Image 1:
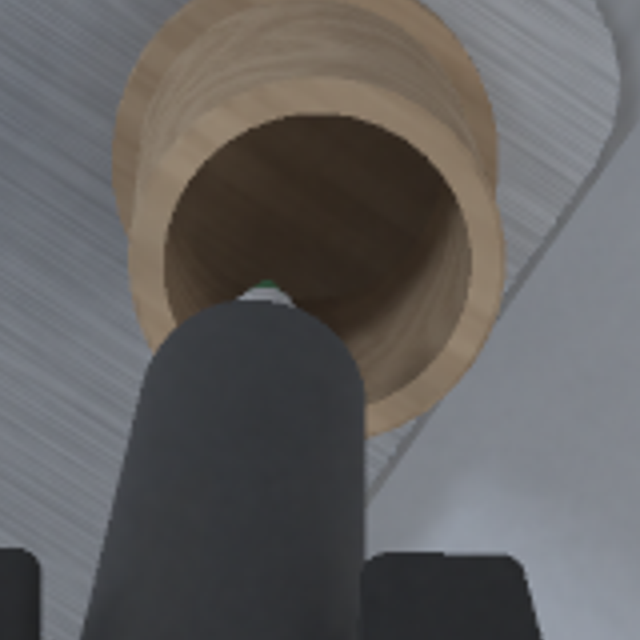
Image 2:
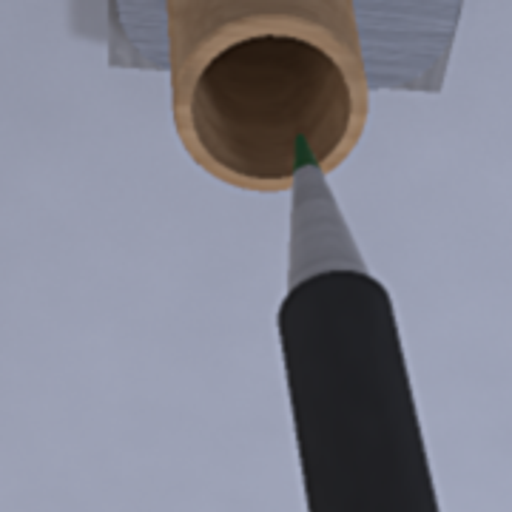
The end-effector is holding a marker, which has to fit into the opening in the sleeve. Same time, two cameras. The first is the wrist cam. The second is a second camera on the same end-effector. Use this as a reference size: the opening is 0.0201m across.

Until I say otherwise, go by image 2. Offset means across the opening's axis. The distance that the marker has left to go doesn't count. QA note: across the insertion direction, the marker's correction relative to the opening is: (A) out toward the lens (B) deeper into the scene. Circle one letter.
B
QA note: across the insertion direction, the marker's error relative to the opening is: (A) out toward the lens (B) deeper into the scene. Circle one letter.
A
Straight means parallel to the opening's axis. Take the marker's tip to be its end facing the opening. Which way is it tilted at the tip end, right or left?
left
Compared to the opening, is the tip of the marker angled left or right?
Left.
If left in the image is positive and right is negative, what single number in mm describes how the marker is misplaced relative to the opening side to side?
-3.1 mm
